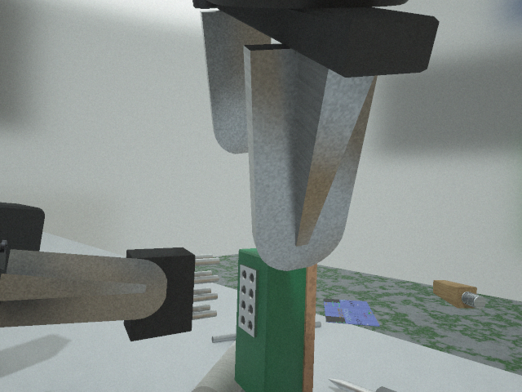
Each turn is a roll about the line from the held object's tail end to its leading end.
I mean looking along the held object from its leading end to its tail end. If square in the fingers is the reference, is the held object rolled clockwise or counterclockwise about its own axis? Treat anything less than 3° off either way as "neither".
Counterclockwise
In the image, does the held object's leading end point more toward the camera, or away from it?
Away
